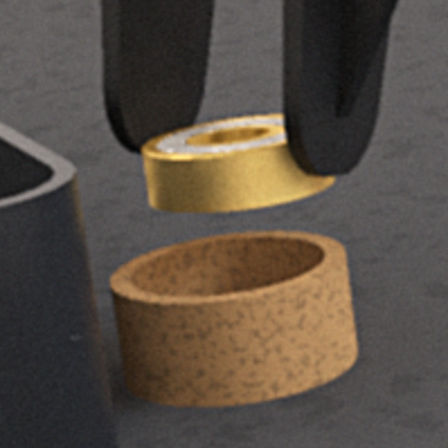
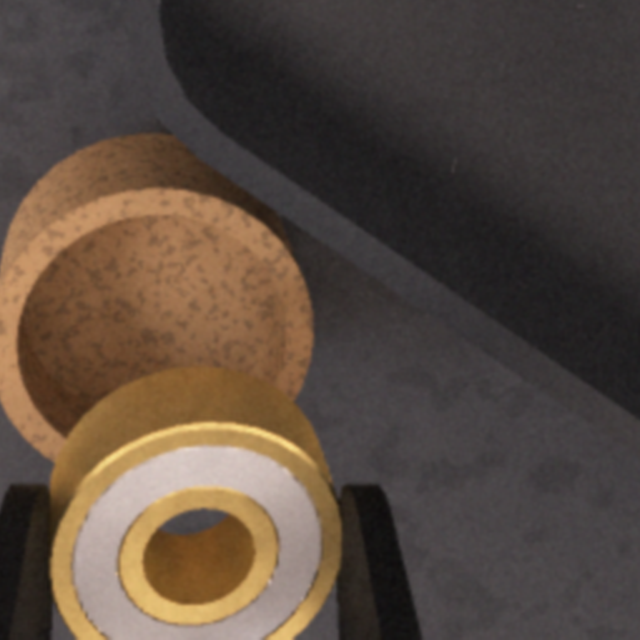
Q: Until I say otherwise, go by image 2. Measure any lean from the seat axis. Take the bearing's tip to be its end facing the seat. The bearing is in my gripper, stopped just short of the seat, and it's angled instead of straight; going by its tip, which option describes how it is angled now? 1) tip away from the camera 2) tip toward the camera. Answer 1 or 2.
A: 2
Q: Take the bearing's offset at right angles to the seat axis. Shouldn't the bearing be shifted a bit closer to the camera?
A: Yes
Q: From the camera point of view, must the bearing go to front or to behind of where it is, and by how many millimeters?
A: To front, 10.7 mm
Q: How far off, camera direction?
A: 10.7 mm too far from the camera.
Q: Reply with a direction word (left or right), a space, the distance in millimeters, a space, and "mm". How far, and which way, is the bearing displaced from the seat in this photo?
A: right 1.8 mm
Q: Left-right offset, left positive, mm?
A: -1.8 mm
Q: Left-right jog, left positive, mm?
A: 1.8 mm
